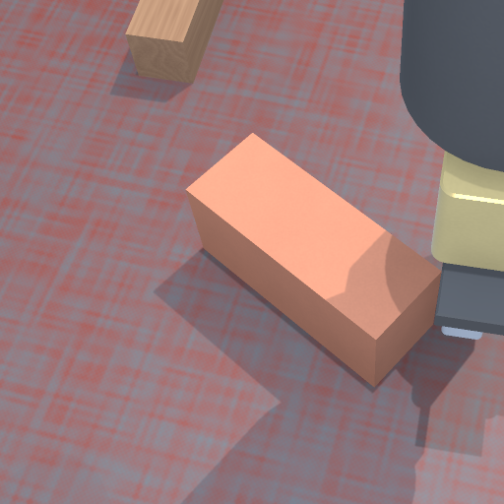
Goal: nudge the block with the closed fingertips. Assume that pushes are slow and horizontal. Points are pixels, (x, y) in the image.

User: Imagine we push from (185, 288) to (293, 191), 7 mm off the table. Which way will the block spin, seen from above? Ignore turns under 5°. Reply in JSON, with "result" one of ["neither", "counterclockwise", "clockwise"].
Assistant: {"result": "clockwise"}
